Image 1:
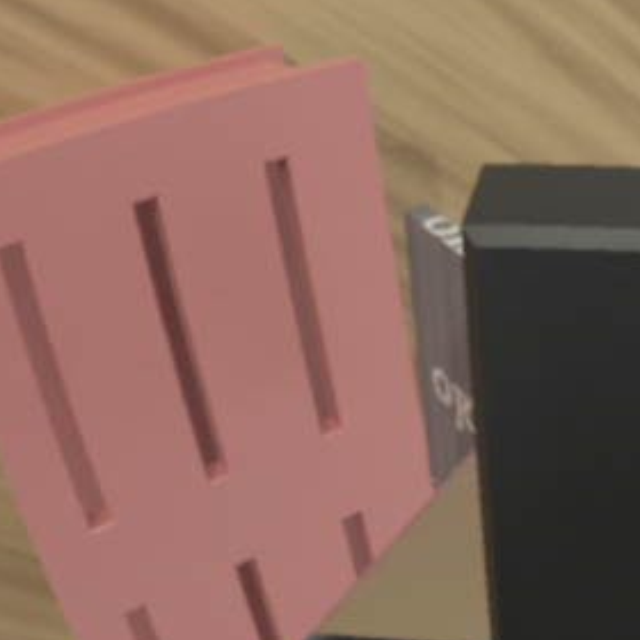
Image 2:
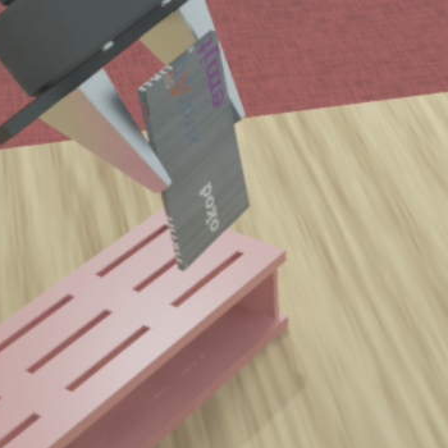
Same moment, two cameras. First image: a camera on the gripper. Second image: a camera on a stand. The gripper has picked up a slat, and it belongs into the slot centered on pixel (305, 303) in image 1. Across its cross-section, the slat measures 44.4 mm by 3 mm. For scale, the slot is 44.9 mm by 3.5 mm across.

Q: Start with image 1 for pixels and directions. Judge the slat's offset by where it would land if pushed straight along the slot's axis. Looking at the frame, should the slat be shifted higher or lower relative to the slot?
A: Higher
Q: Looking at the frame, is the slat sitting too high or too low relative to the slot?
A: Too low
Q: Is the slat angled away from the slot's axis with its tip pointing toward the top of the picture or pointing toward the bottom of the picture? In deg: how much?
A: up, 9°
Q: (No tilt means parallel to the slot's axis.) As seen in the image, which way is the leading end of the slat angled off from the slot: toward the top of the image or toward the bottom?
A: top
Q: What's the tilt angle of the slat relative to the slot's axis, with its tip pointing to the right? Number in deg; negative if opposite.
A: 1
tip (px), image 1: (426, 354)
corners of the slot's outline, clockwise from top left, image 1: (265, 164), (288, 157), (343, 428), (323, 436)
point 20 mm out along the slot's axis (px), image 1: (360, 343)
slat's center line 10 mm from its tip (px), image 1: (462, 390)
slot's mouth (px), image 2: (207, 278)
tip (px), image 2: (215, 237)
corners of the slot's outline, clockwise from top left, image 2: (170, 304), (237, 250), (243, 253), (176, 307)
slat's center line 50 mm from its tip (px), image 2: (193, 137)
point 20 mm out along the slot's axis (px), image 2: (205, 237)
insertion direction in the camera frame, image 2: [-0.01, 0.90, 0.44]
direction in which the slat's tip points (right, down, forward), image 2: [0.10, 0.84, 0.54]
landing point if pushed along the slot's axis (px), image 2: (218, 287)
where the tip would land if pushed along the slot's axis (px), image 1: (352, 306)
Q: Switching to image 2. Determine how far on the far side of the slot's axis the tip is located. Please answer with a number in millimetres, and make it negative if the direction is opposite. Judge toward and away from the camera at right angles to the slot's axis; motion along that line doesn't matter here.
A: -7.0
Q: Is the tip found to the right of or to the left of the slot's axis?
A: right
